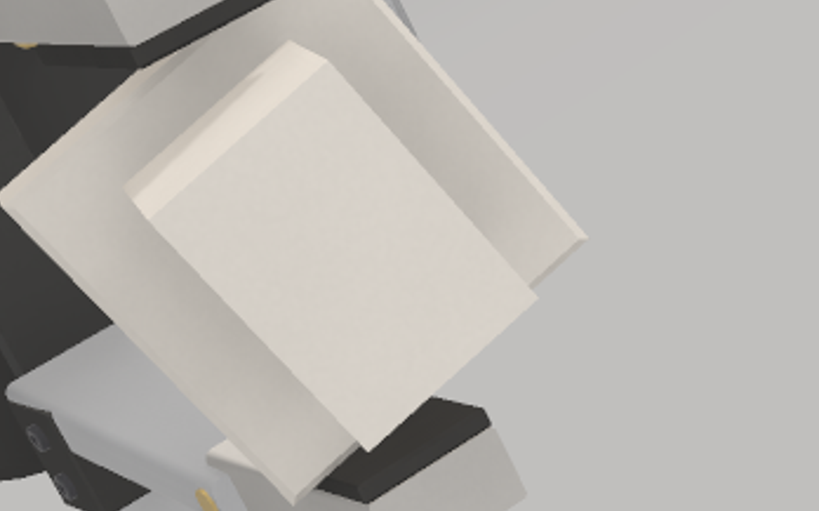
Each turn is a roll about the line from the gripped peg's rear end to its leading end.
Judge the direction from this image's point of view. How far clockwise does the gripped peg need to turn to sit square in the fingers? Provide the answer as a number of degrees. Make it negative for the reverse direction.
16
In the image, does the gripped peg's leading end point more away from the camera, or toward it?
toward
